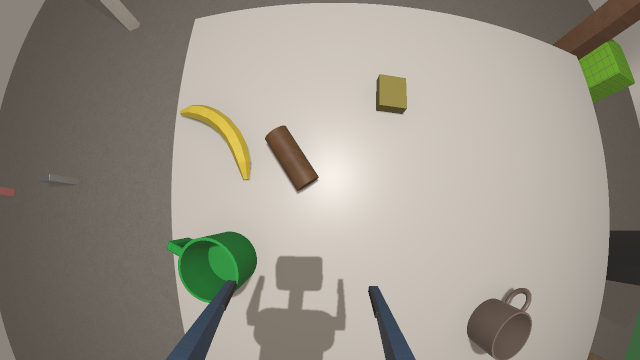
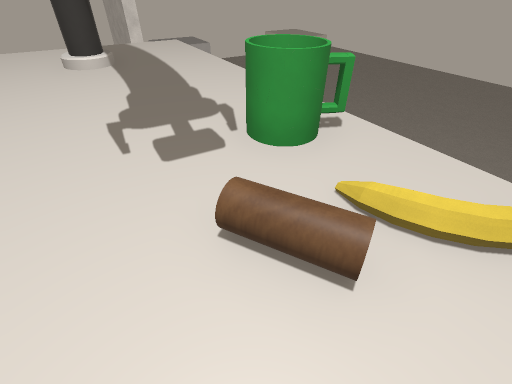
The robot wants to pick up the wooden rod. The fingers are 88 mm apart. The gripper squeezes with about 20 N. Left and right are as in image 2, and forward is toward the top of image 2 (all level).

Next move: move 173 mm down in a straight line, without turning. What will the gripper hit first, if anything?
Nothing
